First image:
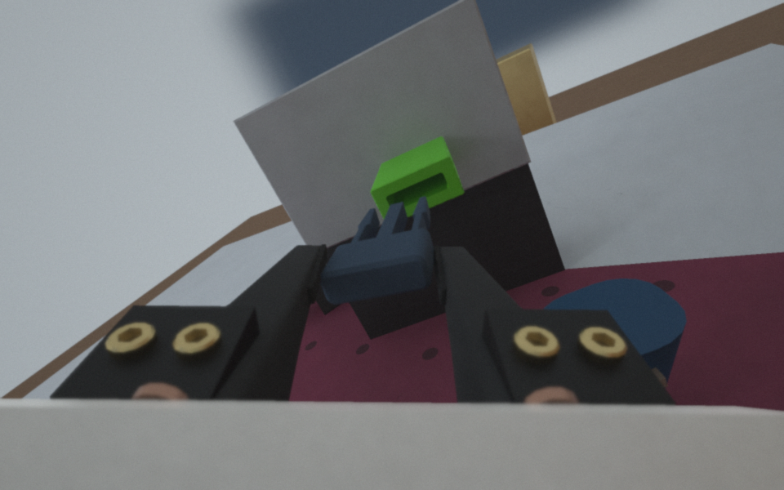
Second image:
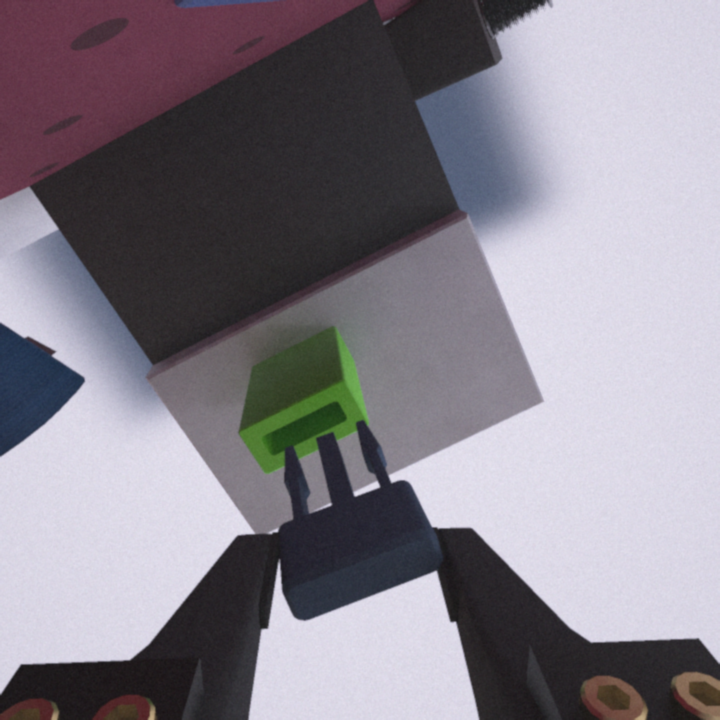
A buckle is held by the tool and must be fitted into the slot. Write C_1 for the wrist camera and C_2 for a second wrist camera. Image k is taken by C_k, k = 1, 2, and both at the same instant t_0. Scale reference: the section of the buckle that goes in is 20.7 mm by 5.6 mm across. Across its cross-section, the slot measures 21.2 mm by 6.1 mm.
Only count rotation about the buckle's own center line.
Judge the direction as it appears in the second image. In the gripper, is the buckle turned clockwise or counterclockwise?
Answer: Counterclockwise
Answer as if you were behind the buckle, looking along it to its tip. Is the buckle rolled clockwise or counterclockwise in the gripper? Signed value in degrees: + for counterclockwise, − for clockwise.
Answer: 17
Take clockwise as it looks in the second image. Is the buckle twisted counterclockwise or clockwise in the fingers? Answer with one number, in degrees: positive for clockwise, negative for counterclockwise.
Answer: -17
